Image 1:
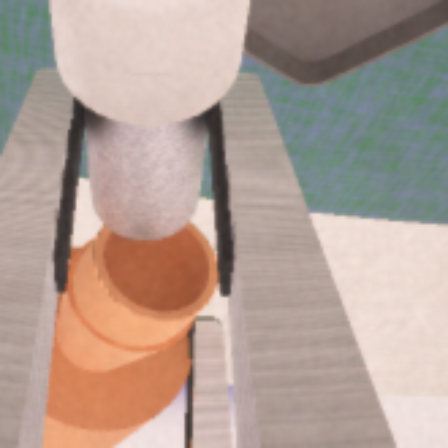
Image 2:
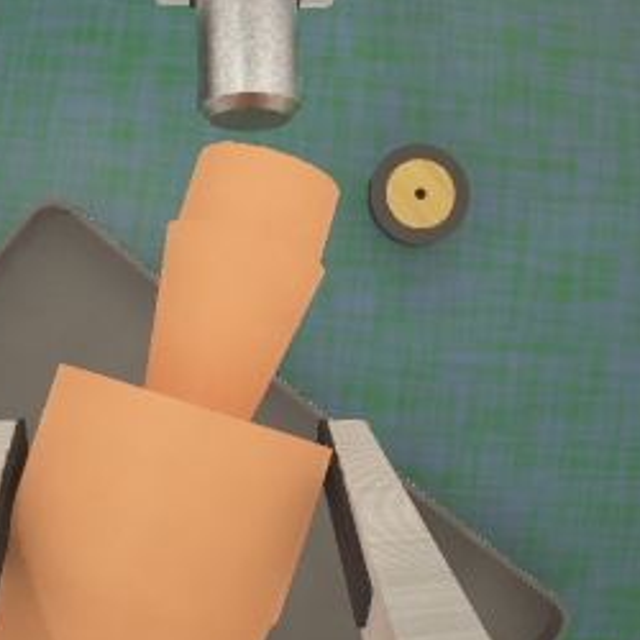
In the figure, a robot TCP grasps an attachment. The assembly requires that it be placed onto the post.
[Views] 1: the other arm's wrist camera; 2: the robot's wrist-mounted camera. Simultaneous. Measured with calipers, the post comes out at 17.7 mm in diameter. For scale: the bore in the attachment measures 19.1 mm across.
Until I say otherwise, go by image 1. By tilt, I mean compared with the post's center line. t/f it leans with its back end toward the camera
true
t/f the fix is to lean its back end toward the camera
false
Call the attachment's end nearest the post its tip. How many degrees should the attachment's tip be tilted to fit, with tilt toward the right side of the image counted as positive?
-18°
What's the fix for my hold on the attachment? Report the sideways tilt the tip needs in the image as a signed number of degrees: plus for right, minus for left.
-18°
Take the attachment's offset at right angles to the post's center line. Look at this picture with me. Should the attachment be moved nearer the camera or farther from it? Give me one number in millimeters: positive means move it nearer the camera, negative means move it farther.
-7 mm
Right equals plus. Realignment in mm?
-2 mm
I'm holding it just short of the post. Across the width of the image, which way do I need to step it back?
To the left.
